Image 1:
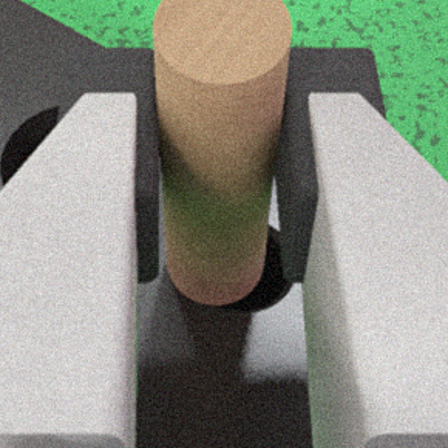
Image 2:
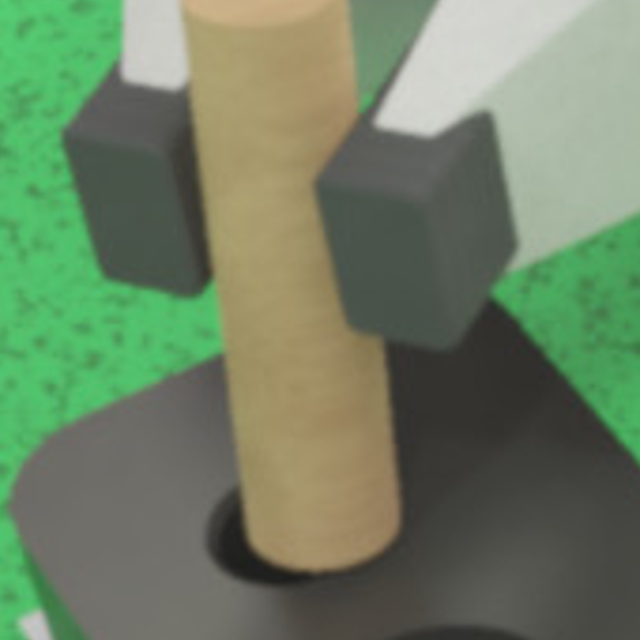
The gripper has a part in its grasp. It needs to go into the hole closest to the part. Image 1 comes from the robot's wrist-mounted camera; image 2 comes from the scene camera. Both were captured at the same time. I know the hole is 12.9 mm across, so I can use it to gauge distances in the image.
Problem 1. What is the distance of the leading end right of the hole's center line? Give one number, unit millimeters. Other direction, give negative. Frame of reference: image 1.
-3.4
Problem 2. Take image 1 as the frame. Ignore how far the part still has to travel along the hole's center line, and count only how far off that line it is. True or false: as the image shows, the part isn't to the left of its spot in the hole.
False
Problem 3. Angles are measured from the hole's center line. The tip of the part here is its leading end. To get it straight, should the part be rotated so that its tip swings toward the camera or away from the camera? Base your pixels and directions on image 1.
Toward the camera
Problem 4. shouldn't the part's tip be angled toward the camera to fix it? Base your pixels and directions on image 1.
yes
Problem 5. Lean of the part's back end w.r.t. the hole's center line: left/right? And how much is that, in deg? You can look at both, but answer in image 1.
0°
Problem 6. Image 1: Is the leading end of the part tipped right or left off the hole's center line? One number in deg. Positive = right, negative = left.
0
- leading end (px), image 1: [214, 258]
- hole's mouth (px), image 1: [240, 263]
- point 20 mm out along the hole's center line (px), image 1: [249, 169]
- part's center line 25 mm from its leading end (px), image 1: [217, 164]
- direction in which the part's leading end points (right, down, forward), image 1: [0.02, 0.59, 0.81]
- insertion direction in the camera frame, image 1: [0.00, 0.70, 0.71]
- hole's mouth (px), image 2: [290, 524]
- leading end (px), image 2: [324, 523]
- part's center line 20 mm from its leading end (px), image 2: [300, 323]
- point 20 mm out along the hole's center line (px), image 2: [243, 346]
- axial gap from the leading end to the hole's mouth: 1.1 mm
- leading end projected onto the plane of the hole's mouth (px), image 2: [326, 532]
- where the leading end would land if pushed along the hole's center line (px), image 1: [214, 263]
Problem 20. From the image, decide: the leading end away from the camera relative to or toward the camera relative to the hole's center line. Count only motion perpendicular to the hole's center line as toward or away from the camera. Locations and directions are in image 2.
toward
